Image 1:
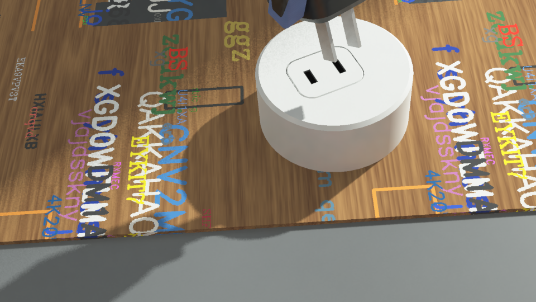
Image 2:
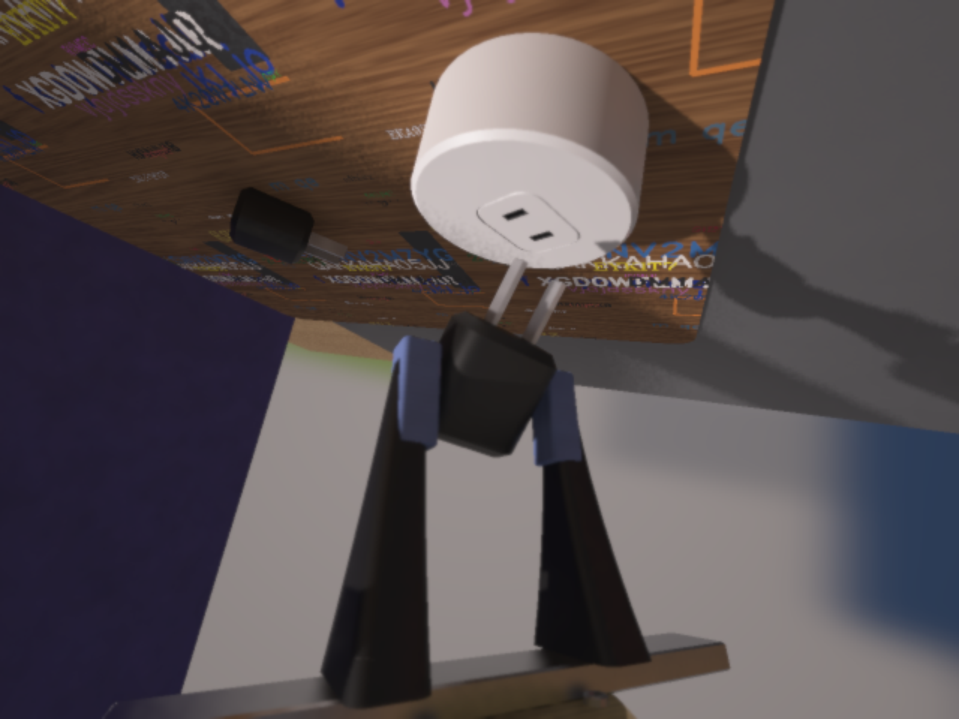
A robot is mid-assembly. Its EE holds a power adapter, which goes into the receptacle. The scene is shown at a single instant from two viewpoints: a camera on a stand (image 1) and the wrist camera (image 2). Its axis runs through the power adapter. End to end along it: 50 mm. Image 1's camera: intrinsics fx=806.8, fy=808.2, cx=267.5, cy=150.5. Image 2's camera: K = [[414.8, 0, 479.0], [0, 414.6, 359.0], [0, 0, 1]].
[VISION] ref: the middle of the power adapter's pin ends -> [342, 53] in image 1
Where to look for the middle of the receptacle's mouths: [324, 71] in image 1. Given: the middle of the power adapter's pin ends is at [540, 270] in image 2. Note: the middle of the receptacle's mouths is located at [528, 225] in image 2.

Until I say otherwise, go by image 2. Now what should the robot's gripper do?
Tilt the power adapter's back end 17° right and 19° toward the camera, pivoting on its leading end. Turn it 18° clockwise, as seen from its back end. Shift the power adapter 6 mm left and 9 mm away from the camera. Then push it straight in.
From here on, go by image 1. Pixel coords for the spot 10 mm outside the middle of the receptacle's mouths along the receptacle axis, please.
[324, 53]
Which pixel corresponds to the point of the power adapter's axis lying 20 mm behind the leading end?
[331, 4]
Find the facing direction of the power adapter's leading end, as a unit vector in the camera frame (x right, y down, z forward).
[0.25, 0.85, 0.47]
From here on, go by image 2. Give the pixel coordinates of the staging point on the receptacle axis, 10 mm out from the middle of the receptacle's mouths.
[522, 256]
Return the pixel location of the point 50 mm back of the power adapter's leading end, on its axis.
[456, 434]
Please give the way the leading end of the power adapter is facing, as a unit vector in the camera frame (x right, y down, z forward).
[0.45, -0.88, -0.13]
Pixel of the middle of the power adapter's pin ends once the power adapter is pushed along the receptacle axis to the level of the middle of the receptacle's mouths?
[551, 211]
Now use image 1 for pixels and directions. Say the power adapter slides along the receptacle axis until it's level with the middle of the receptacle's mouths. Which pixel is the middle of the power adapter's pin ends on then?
[342, 85]
